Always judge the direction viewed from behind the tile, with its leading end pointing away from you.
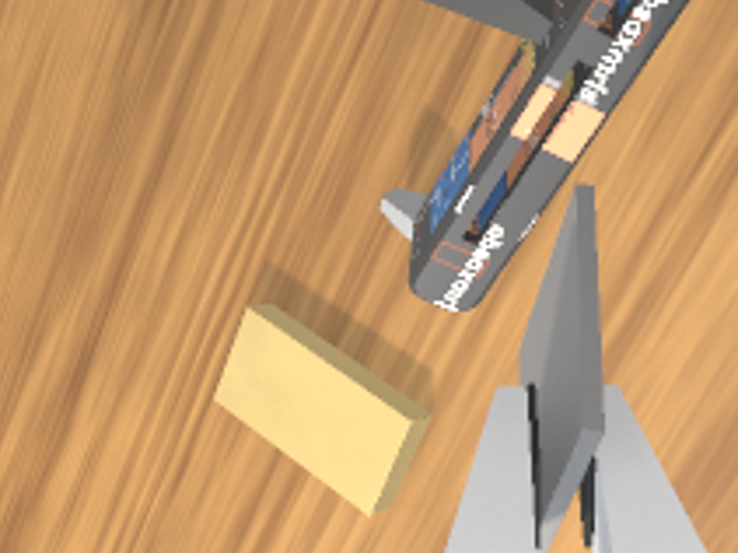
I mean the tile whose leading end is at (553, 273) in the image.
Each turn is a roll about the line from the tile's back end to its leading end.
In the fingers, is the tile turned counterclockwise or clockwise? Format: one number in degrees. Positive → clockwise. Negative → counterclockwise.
12
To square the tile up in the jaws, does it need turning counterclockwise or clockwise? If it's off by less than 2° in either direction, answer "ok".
counterclockwise
